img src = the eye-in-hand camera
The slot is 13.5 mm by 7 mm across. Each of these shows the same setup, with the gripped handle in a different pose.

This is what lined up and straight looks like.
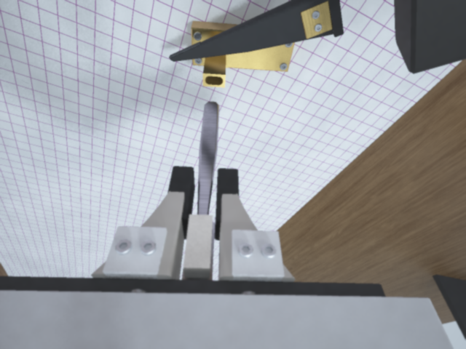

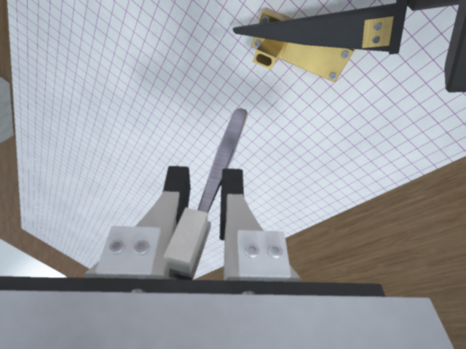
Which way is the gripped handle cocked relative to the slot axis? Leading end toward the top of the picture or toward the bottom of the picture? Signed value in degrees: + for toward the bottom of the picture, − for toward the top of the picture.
-2

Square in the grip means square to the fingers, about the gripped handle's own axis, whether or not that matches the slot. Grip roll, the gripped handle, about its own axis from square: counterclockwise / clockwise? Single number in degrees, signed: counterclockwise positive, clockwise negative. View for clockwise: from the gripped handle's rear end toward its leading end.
0

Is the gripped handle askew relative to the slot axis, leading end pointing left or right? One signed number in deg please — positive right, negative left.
-6

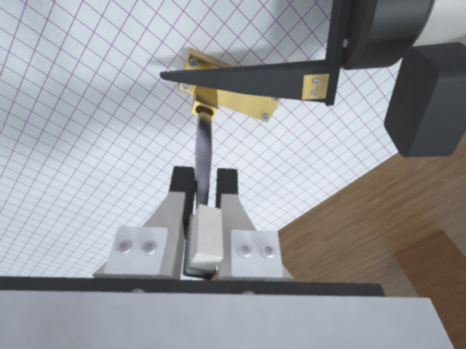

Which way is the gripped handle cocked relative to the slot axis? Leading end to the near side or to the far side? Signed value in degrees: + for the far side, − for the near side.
0

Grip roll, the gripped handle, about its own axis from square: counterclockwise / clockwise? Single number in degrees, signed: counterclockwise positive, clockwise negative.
-19

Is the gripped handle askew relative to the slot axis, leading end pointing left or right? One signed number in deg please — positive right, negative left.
0

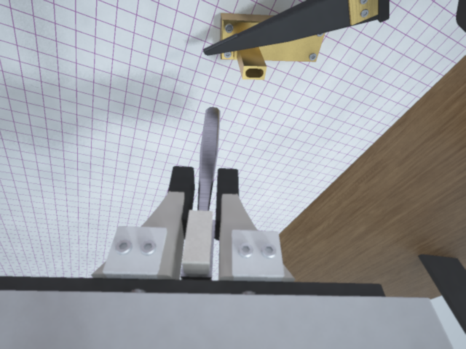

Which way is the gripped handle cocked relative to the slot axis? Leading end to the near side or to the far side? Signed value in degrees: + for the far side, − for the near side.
+5

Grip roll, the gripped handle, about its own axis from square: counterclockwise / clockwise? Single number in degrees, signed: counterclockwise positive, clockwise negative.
0

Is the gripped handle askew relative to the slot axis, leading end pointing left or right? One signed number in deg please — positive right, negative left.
+5

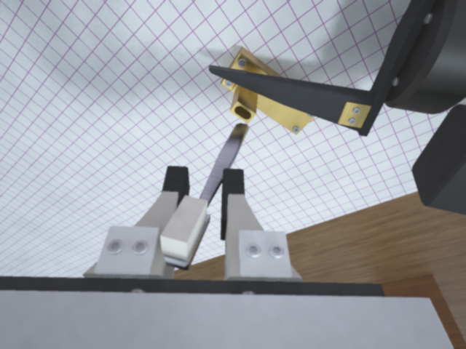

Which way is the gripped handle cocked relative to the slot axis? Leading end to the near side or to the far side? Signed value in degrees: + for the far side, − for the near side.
+6

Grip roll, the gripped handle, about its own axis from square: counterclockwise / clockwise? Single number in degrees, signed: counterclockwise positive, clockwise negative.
-2

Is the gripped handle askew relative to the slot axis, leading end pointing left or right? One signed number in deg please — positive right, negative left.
+8

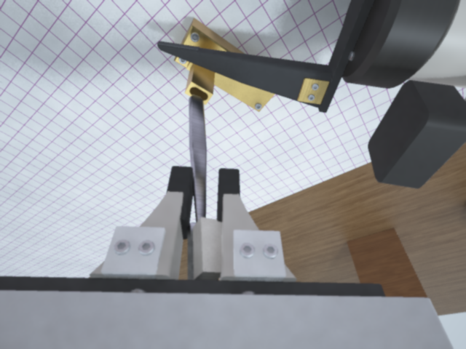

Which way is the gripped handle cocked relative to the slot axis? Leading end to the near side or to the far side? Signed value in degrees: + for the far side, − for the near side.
-2

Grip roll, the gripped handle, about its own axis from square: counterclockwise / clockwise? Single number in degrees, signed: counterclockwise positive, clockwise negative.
-23

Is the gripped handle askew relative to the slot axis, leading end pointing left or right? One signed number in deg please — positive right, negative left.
-7
